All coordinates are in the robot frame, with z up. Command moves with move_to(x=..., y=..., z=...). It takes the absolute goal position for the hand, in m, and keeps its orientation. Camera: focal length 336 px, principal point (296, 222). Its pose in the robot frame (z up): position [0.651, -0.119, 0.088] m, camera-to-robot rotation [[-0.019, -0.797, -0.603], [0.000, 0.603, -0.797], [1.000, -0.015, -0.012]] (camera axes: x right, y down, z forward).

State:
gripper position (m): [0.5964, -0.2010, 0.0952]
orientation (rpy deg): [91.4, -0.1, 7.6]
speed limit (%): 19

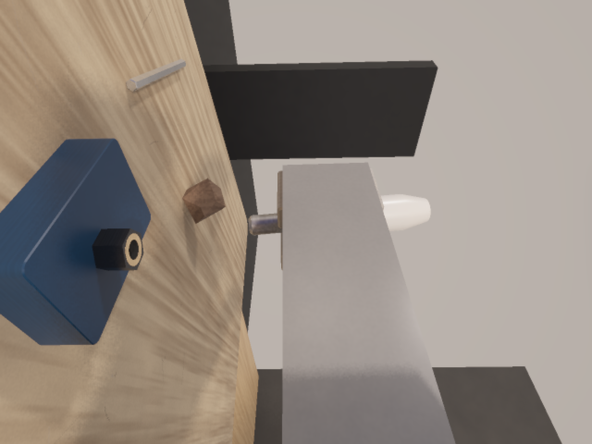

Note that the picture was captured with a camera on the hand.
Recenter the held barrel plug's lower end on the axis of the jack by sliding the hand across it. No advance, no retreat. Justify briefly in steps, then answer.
Now at [0.5964, -0.2010, 0.0952]
Move by [-0.0101, -0.0022, 0.0000]
x: 0.5964 - 0.0101 = 0.5863
y: -0.2010 - 0.0022 = -0.2032
z: 0.0952 + 0.0000 = 0.0952
Answer: move_to(x=0.5863, y=-0.2032, z=0.0952)
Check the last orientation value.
[91.4, -0.1, 7.6]
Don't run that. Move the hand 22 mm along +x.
move_to(x=0.6184, y=-0.2010, z=0.0952)
